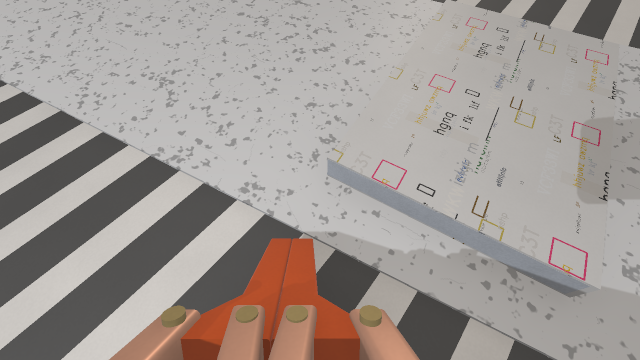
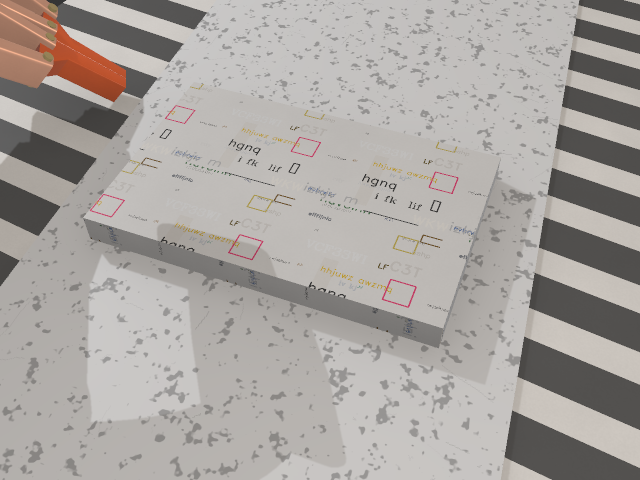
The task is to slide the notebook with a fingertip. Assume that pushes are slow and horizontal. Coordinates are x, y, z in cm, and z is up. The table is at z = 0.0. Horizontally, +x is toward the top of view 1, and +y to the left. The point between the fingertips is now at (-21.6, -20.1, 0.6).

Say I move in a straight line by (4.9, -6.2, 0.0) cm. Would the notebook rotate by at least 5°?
No
